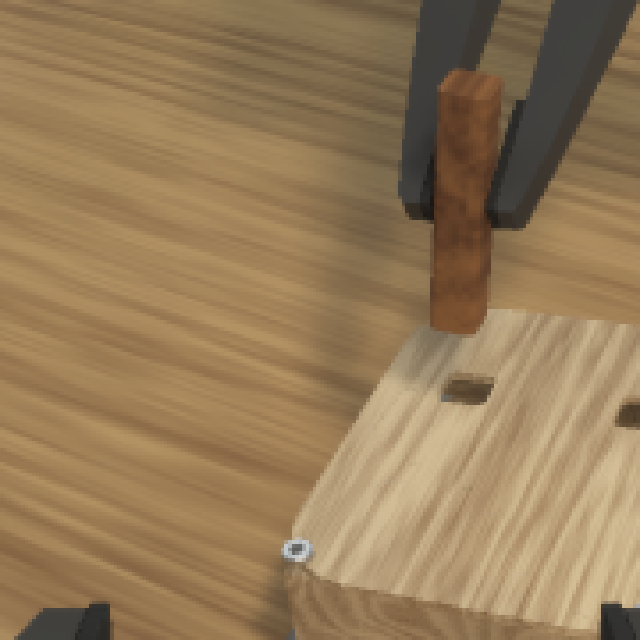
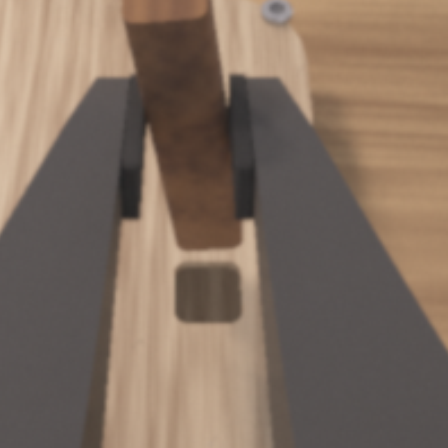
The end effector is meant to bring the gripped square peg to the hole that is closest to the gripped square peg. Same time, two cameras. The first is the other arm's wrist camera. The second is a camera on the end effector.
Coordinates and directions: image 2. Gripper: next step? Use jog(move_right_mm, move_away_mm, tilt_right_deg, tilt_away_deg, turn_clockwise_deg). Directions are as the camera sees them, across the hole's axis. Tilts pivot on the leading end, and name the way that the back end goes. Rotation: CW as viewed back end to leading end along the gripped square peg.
jog(0.1, -1.9, 7, 0, 0)
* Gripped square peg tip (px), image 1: (458, 319)
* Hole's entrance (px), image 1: (466, 388)
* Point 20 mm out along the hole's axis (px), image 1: (461, 314)
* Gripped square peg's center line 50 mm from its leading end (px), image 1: (469, 111)
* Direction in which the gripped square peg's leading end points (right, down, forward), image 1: [0.00, 0.75, 0.66]
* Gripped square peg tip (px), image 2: (209, 220)
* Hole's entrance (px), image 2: (208, 291)
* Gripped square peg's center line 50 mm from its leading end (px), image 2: (170, 18)
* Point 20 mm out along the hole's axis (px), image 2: (209, 231)
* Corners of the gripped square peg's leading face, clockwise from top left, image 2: (176, 193), (241, 189), (243, 248), (175, 252)
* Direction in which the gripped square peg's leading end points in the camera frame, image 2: [0.11, 0.67, 0.73]
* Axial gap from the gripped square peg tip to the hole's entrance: 20 mm
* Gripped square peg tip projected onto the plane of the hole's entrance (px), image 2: (207, 281)
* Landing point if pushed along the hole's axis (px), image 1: (464, 393)
